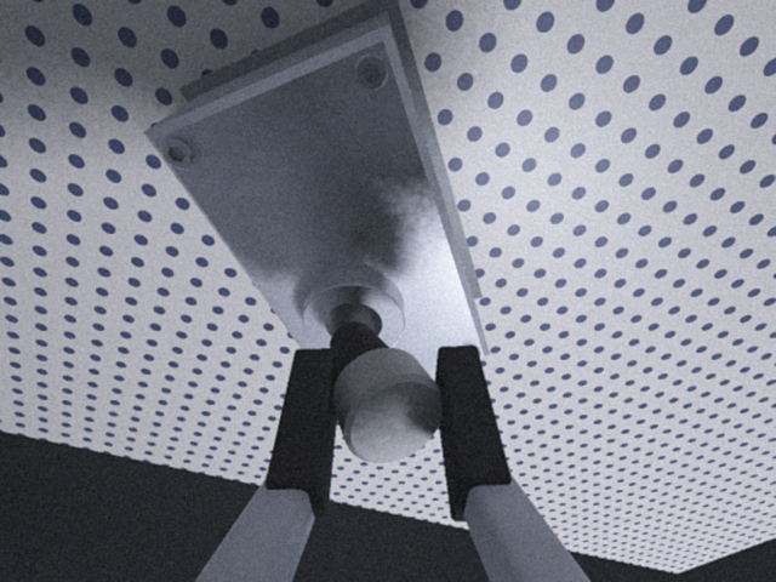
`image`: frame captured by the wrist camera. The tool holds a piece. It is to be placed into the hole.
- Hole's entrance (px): [353, 324]
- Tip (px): [352, 342]
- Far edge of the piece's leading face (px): [352, 362]
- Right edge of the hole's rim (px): [382, 326]
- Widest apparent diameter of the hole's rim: 58 px
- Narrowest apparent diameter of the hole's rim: 42 px
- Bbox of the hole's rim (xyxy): [324, 302, 382, 344]
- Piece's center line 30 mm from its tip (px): [397, 422]
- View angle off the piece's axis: 33°
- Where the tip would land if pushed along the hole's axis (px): [353, 324]

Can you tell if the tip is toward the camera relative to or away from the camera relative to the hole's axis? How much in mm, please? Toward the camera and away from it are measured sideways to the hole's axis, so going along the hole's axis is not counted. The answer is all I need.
Toward, 0.2 mm

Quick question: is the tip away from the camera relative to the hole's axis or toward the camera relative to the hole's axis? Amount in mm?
Toward, 0.2 mm

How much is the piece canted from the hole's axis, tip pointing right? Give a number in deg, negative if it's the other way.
-18

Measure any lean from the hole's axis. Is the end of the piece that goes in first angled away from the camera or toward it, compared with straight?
away

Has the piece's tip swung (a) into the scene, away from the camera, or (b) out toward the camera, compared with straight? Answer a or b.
a
